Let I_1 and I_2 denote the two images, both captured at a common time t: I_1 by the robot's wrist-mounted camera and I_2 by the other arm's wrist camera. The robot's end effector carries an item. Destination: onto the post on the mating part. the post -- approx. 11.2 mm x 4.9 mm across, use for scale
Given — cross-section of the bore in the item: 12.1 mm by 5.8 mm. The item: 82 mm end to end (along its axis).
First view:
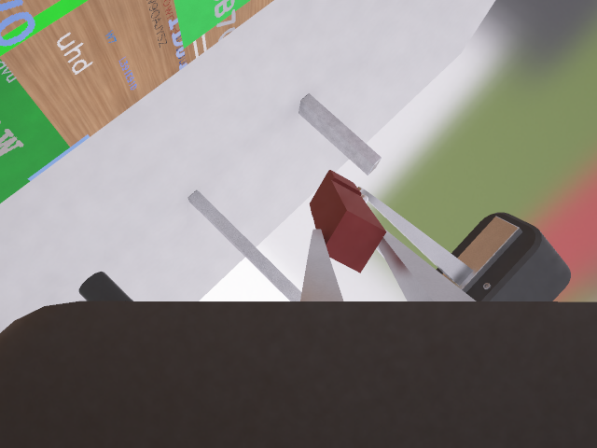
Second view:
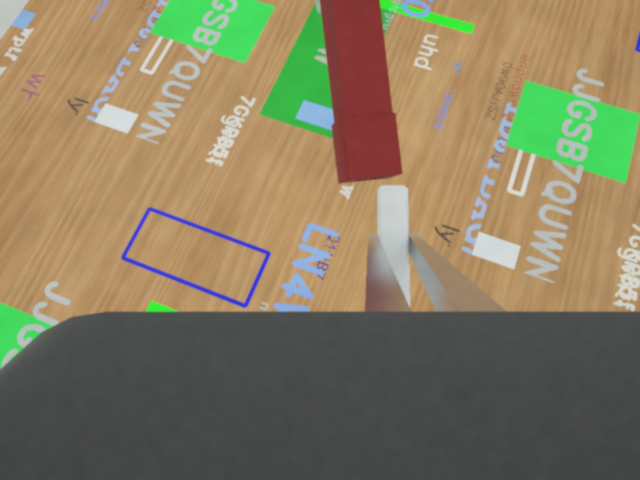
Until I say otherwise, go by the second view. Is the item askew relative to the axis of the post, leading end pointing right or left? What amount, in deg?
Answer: 5.9° right
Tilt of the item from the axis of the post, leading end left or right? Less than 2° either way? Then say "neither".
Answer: right
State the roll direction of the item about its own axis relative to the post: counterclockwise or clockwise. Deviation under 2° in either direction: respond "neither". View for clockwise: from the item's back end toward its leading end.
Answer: counterclockwise
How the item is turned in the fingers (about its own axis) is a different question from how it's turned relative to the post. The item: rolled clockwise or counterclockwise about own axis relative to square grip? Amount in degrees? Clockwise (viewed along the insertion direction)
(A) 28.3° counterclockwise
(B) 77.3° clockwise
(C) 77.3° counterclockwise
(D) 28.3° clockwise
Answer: D
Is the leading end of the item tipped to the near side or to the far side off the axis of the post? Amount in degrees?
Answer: 8.0° to the far side
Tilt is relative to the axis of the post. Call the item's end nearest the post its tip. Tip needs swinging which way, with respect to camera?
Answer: Toward the camera.
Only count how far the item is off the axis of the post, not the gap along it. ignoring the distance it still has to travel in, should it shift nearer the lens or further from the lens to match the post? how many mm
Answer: nearer the lens, 15.4 mm
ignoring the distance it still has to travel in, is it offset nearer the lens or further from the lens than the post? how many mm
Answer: further from the lens, 15.4 mm
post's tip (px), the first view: (360, 203)
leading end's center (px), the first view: (331, 194)
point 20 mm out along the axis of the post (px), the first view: (366, 206)
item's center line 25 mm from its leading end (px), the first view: (336, 205)
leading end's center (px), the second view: (369, 178)
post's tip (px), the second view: (392, 186)
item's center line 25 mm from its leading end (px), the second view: (362, 116)
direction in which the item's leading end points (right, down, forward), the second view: [0.12, 0.99, 0.03]
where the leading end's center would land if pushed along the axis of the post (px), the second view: (369, 194)
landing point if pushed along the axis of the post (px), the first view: (330, 193)
